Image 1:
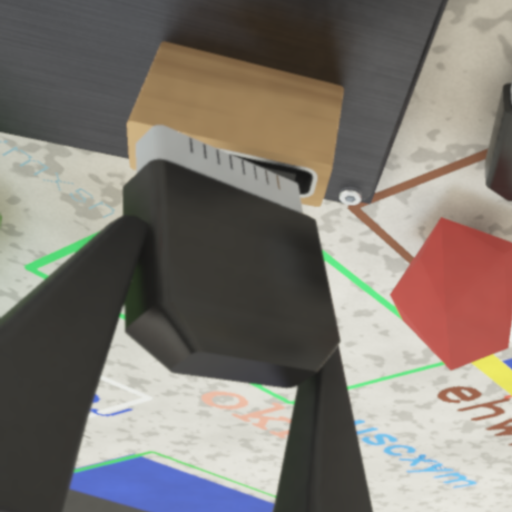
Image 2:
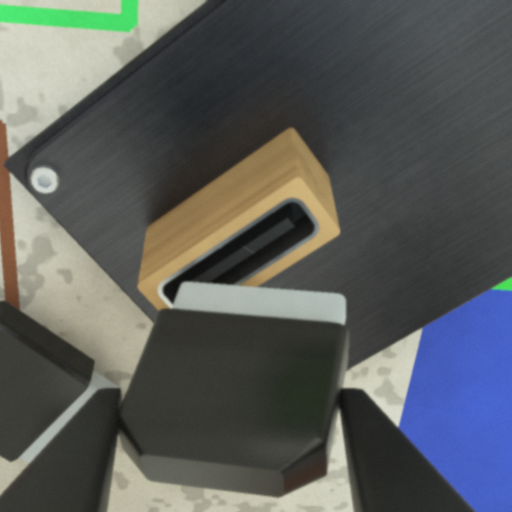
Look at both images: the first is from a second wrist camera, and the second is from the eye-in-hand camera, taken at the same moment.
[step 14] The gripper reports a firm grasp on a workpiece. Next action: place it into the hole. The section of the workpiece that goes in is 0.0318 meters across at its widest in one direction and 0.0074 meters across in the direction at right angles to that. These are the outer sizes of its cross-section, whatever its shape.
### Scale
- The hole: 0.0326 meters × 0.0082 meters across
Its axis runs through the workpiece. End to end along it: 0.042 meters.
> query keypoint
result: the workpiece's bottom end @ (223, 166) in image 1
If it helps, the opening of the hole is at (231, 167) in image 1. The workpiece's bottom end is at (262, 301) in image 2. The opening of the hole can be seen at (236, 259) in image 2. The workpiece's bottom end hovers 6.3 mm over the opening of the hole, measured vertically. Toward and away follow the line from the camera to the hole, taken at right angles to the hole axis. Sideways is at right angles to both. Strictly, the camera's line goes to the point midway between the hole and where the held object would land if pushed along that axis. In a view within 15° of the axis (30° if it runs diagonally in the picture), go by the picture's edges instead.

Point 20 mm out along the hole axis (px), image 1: (209, 248)

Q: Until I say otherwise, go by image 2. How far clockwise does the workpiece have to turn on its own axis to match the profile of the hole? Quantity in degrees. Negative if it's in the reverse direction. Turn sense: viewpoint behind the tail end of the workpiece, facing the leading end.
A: -33

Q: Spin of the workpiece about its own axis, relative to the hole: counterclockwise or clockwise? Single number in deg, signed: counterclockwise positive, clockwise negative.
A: -33
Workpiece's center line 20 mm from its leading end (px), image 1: (234, 255)

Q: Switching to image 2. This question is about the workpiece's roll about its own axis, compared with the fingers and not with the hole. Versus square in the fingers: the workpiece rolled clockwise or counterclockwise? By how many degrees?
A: 5° counterclockwise
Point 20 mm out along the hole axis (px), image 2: (237, 316)
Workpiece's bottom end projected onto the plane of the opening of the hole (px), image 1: (230, 142)

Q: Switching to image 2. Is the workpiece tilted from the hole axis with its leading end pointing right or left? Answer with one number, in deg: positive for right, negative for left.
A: 13

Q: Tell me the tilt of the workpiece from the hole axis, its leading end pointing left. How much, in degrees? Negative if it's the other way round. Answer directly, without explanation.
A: -13
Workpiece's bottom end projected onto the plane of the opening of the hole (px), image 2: (261, 284)
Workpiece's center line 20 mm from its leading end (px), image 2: (240, 377)

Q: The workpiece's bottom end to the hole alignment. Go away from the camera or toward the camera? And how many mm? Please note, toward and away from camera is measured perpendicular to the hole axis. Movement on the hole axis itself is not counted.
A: 6 mm toward

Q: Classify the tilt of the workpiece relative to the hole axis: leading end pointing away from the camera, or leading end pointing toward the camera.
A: Toward

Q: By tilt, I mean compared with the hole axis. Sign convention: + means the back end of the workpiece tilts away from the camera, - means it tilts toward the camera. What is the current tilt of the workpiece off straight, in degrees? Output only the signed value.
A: +10
